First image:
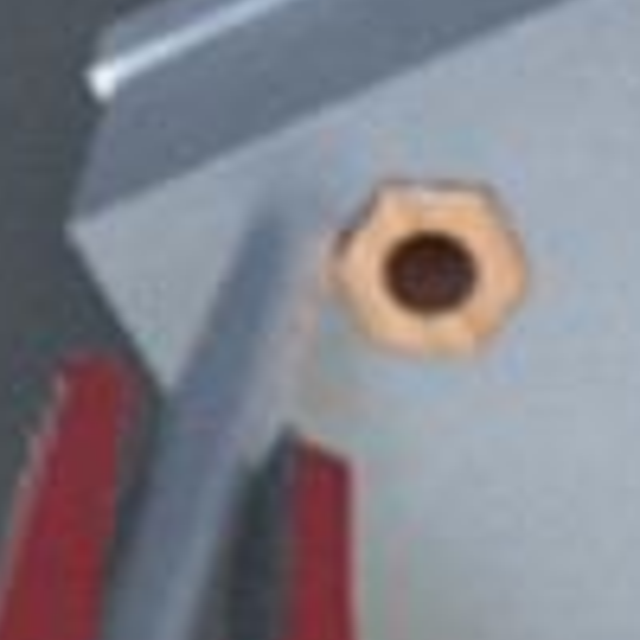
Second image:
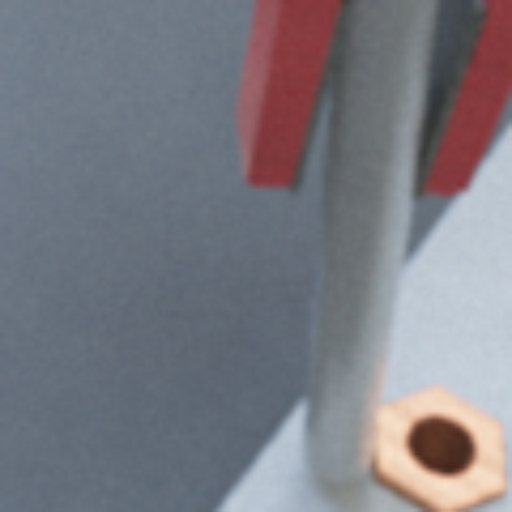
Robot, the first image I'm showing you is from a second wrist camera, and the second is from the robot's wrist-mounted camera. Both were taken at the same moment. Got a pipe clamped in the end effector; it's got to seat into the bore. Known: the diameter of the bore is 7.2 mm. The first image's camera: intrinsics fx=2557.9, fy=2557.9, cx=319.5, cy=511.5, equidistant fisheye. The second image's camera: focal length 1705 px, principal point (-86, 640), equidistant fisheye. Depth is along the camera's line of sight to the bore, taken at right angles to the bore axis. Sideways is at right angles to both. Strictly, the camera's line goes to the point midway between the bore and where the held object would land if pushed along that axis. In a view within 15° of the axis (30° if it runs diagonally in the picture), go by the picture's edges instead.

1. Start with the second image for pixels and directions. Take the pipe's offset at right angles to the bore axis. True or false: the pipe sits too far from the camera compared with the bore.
False
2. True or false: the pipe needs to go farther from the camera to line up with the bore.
True
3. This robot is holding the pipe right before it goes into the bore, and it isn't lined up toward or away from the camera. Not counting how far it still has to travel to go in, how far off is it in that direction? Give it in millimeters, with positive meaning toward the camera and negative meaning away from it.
+5 mm
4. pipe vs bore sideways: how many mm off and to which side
9 mm, left
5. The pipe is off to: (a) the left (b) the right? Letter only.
a
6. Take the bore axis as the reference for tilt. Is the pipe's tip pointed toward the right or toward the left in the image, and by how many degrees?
Toward the right, 5°
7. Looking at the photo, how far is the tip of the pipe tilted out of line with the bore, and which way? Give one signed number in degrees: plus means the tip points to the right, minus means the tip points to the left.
5°
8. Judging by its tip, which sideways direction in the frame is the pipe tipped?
Right
